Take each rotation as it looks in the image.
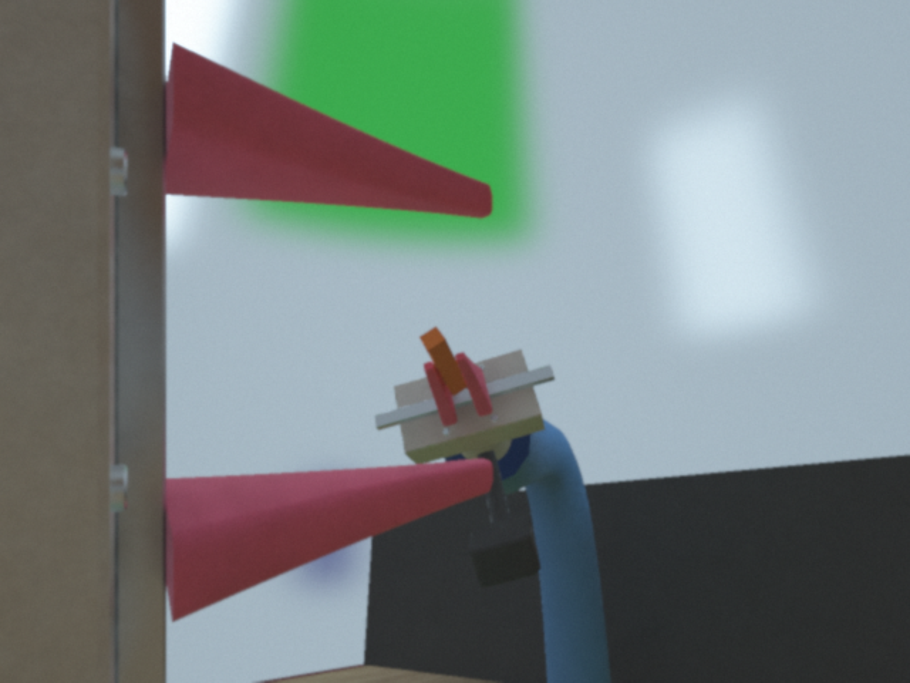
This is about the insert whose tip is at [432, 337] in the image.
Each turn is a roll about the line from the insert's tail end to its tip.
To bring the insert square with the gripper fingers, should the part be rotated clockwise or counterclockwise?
clockwise

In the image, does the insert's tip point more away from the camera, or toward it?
toward

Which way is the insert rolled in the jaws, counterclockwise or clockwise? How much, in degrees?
counterclockwise, 20°
